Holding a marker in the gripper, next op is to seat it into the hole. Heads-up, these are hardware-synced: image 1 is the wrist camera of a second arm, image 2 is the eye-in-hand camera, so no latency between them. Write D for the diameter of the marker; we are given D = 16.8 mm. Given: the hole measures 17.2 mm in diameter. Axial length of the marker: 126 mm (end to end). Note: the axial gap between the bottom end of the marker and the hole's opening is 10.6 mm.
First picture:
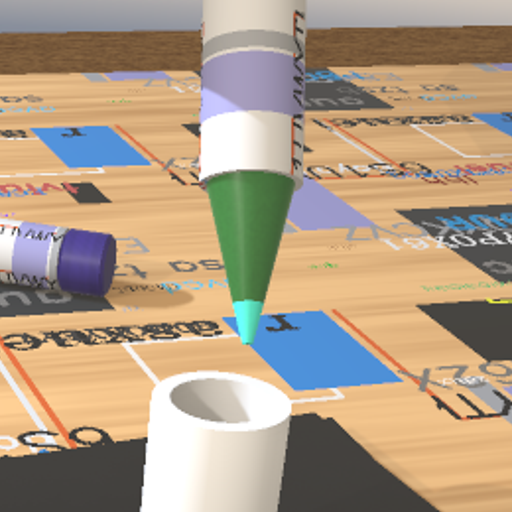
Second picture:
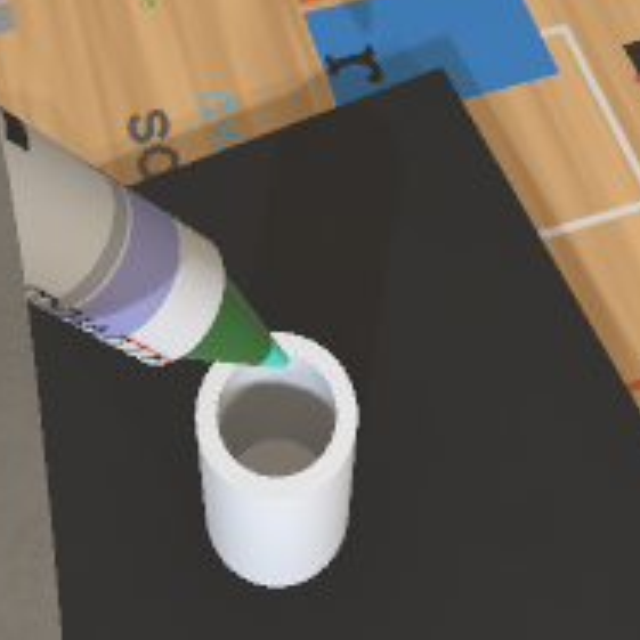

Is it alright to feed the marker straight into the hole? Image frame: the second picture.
No. Swing the marker's tail end 34 degrees right, pivoting on its lower end. Move the marker 1.0 mm left and 2.9 mm towards the camera. Then slide it straight in.

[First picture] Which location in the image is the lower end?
(247, 344)

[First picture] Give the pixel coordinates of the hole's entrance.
(221, 400)

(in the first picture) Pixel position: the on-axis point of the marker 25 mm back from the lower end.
(250, 191)

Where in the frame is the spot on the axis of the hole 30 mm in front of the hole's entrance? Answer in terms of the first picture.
(242, 224)

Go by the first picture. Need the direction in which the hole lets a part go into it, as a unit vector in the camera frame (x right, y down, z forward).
[-0.06, 0.86, 0.51]

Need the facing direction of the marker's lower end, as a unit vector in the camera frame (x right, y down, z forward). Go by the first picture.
[-0.03, 1.00, -0.05]

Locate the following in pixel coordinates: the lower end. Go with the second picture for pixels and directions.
(283, 362)

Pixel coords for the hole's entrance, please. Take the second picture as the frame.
(276, 413)

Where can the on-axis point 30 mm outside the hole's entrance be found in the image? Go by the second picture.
(276, 323)

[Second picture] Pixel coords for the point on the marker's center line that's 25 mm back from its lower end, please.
(176, 299)

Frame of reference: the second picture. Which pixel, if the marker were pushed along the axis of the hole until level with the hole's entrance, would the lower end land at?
(283, 391)

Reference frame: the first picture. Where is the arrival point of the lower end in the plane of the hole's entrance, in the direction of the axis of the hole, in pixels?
(240, 403)
